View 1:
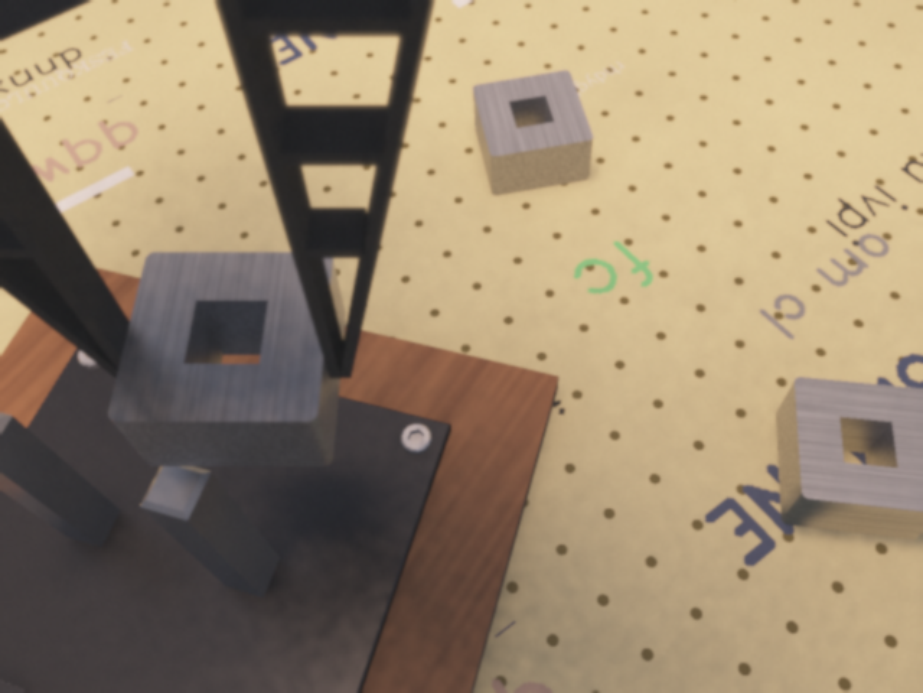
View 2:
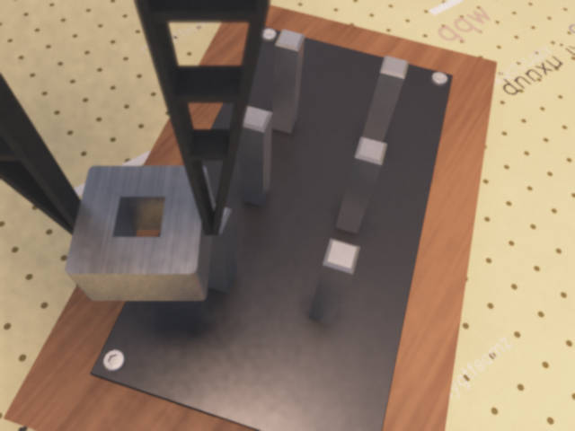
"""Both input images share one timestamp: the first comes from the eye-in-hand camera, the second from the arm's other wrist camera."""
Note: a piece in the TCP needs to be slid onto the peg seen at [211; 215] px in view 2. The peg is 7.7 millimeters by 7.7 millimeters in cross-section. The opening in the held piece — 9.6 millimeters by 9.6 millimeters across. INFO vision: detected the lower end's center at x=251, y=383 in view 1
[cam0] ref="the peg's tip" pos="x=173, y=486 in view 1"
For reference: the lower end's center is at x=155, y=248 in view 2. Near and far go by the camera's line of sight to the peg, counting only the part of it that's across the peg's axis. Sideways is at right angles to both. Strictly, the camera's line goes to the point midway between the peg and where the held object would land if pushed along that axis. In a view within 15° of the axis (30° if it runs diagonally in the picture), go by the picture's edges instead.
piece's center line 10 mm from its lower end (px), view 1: x=235, y=348
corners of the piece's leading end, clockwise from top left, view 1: x=178, y=309, x=346, y=309, x=333, y=467, x=145, y=467
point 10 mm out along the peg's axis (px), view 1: x=147, y=458
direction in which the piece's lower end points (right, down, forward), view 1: [0.00, 0.51, 0.86]
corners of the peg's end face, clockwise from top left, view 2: x=205, y=202, x=227, y=209, x=218, y=228, x=196, y=222
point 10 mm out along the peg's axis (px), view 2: x=208, y=195
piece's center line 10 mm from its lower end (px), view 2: x=144, y=227
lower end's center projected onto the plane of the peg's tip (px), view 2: x=160, y=260
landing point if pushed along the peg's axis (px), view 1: x=263, y=405

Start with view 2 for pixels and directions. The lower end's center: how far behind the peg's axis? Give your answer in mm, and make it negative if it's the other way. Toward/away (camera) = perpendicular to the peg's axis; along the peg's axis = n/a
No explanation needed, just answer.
-8.6

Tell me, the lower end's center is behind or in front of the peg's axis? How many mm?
in front, 8.6 mm

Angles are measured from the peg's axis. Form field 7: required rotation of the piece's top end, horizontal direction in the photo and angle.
Right, 2.7°

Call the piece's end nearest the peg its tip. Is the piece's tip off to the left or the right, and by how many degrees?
The right, 2.7°

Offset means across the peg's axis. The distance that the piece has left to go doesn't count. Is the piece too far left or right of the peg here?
left

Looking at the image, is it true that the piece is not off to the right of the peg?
Yes

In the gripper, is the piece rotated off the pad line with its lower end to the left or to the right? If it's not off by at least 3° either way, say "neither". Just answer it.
neither

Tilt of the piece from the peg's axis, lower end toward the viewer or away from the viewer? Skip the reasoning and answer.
toward

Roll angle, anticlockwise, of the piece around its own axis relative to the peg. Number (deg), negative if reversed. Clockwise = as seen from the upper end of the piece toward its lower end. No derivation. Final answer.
16.9
